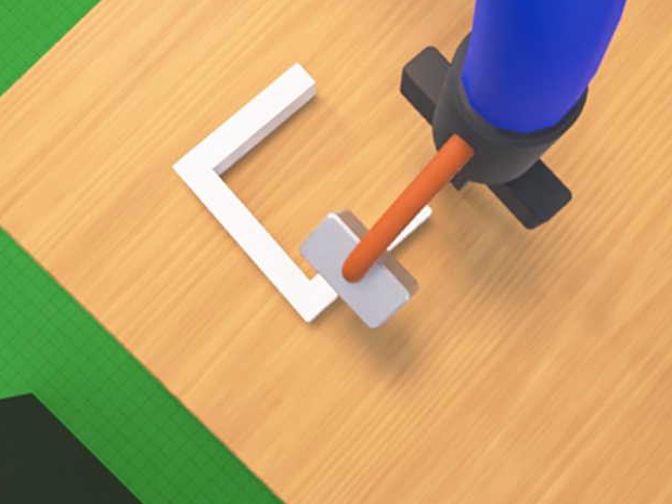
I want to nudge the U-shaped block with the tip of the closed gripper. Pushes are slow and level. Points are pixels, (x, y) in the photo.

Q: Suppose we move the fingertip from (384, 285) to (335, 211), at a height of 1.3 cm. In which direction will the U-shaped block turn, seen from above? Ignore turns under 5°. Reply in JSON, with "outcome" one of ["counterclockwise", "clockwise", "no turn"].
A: {"outcome": "counterclockwise"}
